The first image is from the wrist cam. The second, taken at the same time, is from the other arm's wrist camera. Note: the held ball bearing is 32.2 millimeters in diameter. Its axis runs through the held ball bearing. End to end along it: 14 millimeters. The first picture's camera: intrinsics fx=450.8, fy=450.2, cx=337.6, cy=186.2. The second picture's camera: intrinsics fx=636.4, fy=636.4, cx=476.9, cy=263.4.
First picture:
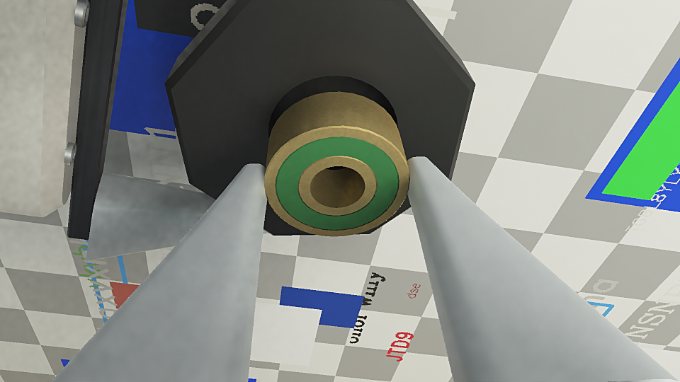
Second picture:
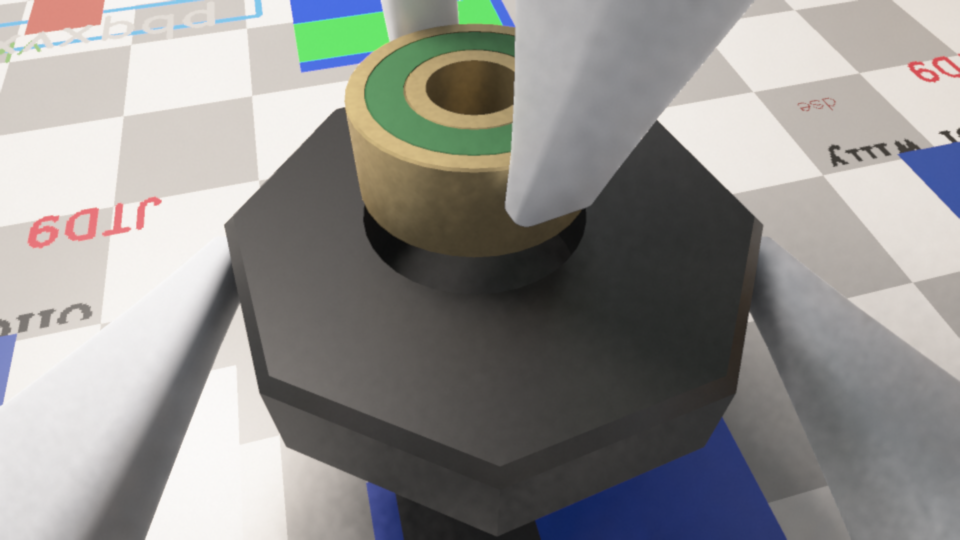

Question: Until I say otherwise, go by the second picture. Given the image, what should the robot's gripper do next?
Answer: It's lined up and straight, so slide it straight in.
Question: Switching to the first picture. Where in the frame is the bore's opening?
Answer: (333, 134)
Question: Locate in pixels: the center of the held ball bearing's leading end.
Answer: (334, 150)
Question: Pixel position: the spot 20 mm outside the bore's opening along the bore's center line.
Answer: (337, 185)
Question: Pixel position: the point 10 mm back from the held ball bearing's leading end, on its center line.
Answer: (336, 176)
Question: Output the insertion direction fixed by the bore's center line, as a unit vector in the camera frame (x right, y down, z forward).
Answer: [-0.05, -0.65, 0.75]
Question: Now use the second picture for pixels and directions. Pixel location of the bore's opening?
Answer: (474, 207)
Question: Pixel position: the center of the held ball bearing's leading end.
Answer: (474, 172)
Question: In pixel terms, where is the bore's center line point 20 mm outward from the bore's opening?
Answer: (474, 91)
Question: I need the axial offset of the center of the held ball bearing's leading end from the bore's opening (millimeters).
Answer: 6.7 mm
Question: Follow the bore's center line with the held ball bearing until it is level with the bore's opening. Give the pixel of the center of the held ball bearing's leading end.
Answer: (474, 207)
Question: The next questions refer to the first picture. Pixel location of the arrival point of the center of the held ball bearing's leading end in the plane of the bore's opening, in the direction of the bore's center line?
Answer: (333, 134)
